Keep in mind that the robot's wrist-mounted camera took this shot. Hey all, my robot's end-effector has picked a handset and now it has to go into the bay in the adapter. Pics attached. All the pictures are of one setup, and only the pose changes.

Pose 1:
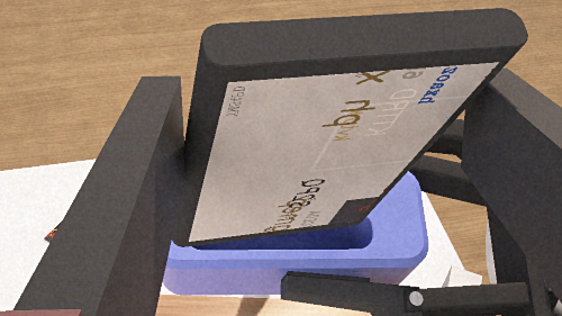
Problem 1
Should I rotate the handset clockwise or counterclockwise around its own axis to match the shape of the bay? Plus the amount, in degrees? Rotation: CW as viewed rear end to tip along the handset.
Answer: 9° clockwise

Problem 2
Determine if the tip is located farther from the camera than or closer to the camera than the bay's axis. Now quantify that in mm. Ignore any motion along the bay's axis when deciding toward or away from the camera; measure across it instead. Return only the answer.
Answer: 7.0 mm closer
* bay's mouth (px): (279, 230)
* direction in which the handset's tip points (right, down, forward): [-0.15, 0.49, 0.86]

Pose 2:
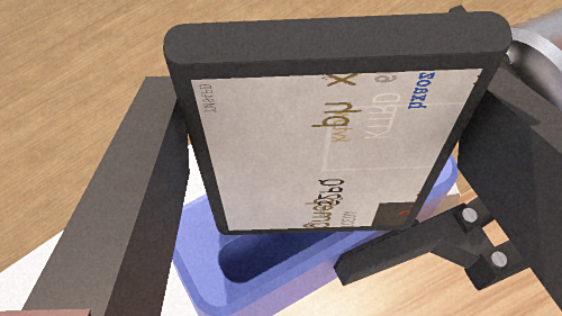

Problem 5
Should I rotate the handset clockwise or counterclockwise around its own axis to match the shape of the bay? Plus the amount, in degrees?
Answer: 28° counterclockwise

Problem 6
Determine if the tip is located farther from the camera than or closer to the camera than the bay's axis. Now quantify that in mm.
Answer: 0.9 mm closer
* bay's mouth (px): (313, 219)
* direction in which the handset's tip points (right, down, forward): [0.05, 0.48, 0.88]

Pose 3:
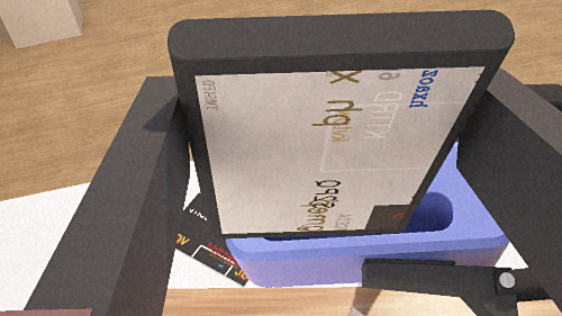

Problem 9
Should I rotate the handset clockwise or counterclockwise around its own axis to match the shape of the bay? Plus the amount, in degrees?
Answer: 1° clockwise

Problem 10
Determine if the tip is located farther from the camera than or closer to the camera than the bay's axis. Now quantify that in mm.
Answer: 5.6 mm closer
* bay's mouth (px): (353, 216)
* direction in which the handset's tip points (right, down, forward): [0.02, 0.49, 0.87]

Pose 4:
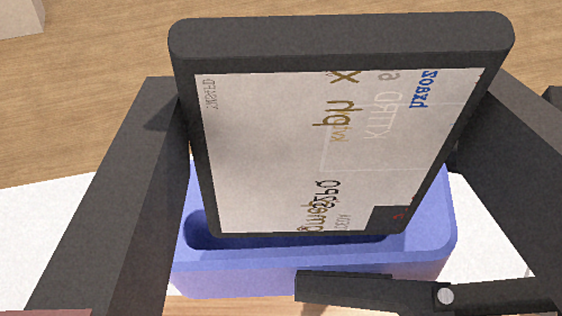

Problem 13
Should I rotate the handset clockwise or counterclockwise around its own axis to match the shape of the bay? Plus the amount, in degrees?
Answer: 0°

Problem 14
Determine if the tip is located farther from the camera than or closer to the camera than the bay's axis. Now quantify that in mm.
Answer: 0.8 mm closer
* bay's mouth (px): (285, 225)
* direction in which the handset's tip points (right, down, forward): [0.02, 0.49, 0.87]

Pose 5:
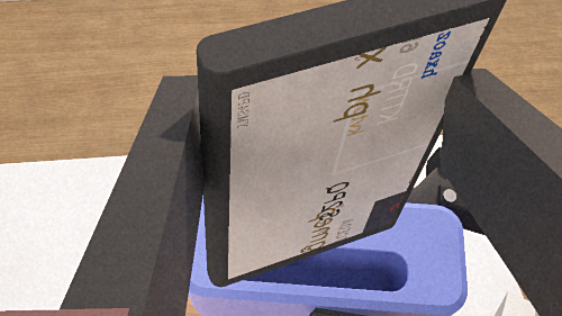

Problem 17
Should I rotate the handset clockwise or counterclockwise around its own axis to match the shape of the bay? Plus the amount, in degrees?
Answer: 25° clockwise

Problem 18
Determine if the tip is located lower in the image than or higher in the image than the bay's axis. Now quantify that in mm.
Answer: 0.1 mm higher
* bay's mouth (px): (310, 265)
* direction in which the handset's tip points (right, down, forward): [-0.03, 0.58, 0.81]
